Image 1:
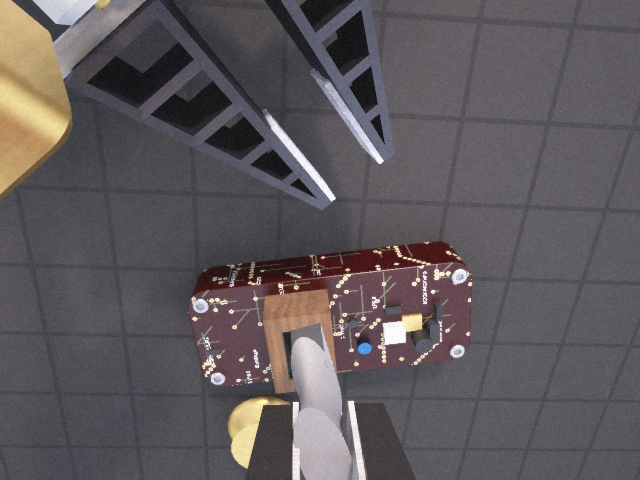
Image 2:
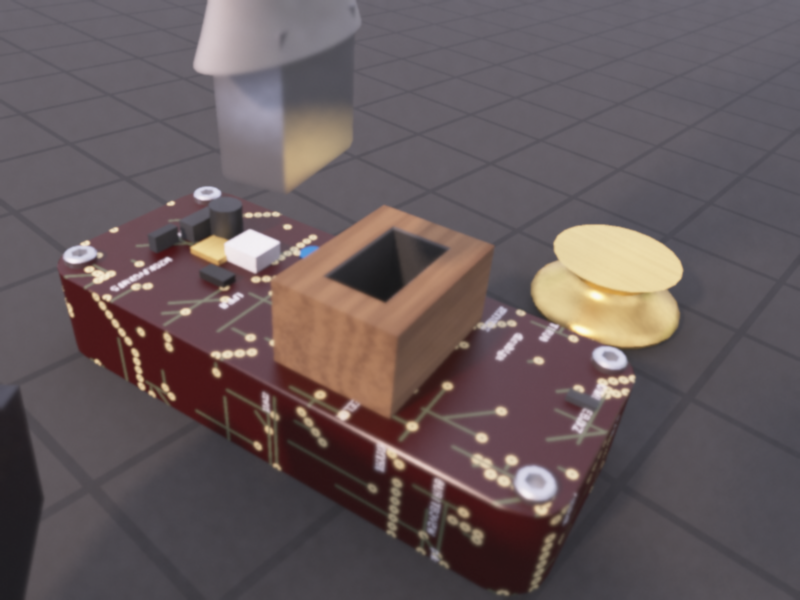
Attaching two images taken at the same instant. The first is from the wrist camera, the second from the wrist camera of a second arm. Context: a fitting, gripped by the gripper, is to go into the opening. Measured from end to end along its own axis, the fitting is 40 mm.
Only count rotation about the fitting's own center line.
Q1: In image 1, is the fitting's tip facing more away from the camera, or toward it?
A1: away

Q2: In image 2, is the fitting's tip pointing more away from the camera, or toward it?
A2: away

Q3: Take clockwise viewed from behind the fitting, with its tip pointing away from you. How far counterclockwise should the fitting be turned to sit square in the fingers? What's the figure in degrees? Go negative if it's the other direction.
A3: -15.3
